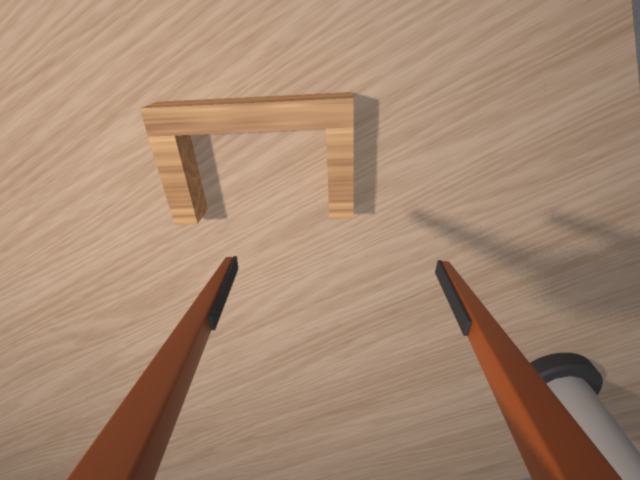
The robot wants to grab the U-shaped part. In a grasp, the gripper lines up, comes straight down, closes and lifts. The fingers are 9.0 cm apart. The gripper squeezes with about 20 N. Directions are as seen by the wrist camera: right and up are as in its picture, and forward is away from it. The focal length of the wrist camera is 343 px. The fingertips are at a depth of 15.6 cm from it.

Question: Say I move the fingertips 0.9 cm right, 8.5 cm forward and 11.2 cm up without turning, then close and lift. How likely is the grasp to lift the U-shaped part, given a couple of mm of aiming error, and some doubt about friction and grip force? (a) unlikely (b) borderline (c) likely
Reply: a

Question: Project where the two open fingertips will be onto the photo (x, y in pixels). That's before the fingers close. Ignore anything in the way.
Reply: (279, 95) and (407, 97)

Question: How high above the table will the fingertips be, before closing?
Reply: 1.8 cm

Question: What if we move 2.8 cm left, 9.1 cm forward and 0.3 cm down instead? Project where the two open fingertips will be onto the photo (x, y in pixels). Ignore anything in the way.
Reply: (229, 257) and (354, 260)

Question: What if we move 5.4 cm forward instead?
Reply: (259, 256) and (405, 259)
